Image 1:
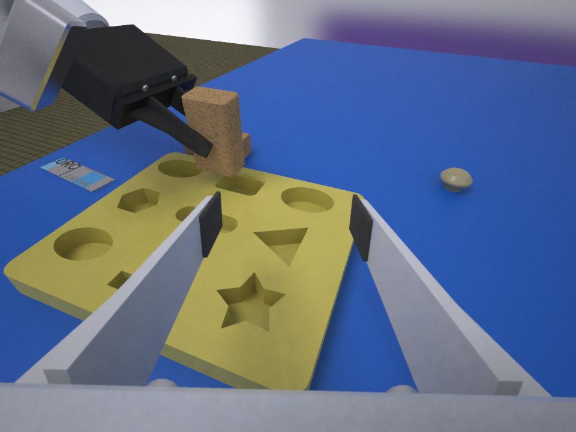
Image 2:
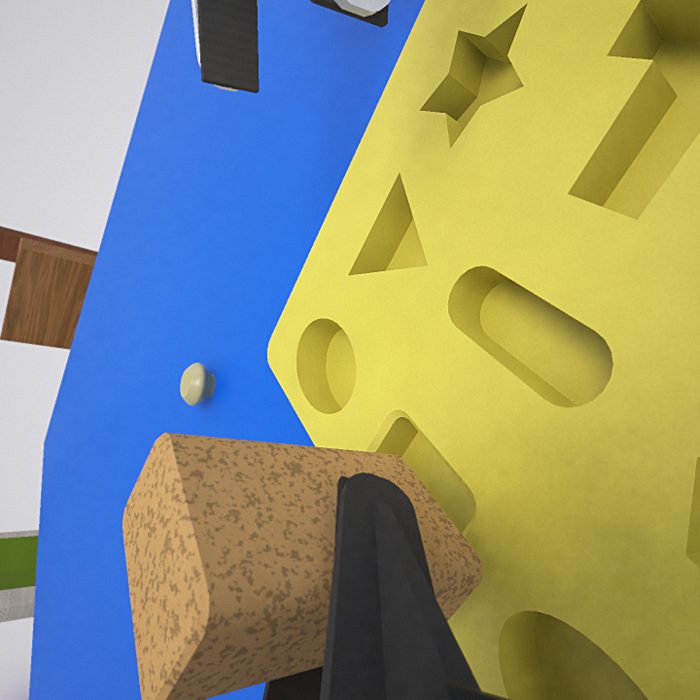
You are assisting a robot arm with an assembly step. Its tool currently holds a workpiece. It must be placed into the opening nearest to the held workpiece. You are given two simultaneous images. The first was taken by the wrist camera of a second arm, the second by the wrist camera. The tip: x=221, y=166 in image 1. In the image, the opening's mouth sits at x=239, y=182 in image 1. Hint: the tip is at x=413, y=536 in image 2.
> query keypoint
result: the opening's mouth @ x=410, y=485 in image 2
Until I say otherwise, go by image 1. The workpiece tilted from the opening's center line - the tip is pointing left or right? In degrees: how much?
Right, 1.4°

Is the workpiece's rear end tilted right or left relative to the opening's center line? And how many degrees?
Left, 1.4°

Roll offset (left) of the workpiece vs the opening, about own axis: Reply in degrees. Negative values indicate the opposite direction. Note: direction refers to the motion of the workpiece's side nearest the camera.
-1.0

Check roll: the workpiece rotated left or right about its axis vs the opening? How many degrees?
Right, 1.0°

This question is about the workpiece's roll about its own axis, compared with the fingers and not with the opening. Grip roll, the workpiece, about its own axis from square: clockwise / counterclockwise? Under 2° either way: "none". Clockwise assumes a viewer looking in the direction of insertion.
none

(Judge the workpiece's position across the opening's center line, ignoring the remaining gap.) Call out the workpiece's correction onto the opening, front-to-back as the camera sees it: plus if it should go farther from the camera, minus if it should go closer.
-8.3 mm

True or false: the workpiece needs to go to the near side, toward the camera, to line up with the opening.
True

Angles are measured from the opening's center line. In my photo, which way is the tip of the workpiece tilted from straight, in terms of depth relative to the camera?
Away from the camera

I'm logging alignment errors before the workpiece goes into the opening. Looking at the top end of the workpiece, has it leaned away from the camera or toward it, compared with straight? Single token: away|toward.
toward

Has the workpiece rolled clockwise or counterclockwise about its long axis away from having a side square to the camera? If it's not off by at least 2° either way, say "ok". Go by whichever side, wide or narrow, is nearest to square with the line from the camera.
Clockwise
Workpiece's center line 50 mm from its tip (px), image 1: x=212, y=110
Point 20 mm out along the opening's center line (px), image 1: x=238, y=162
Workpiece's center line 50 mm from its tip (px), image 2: x=222, y=549
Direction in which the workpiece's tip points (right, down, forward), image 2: [0.75, 0.21, 0.62]
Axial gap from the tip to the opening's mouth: 1.26 cm
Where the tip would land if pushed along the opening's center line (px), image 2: x=446, y=532
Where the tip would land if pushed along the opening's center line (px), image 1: x=222, y=179

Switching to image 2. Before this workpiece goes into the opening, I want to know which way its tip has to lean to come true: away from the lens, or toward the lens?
Toward the lens

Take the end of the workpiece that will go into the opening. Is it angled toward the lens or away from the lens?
Away from the lens
